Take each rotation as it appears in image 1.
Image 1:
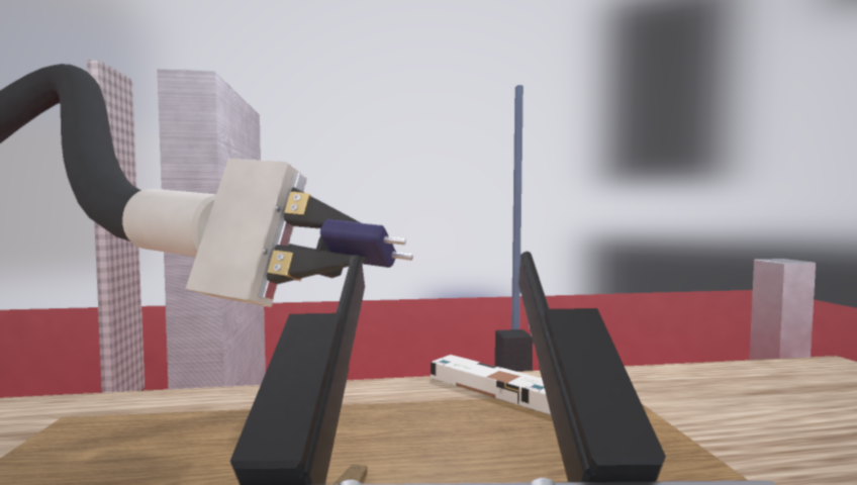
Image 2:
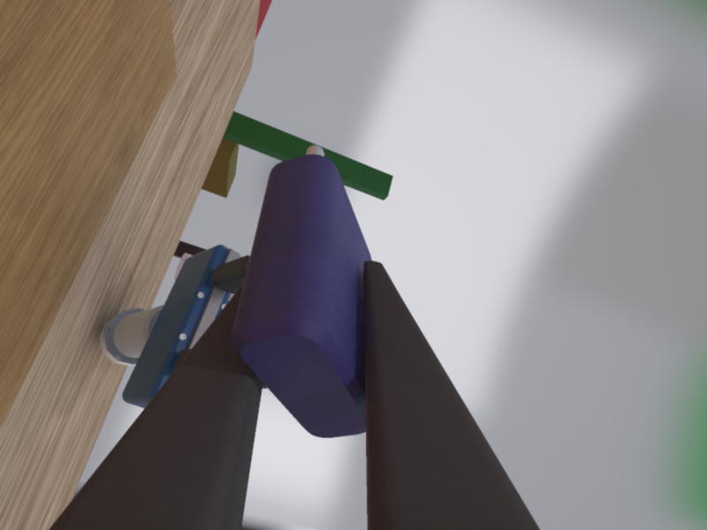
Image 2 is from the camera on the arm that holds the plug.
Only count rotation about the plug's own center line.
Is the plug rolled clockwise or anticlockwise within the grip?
clockwise
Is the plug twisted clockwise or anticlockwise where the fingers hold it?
clockwise
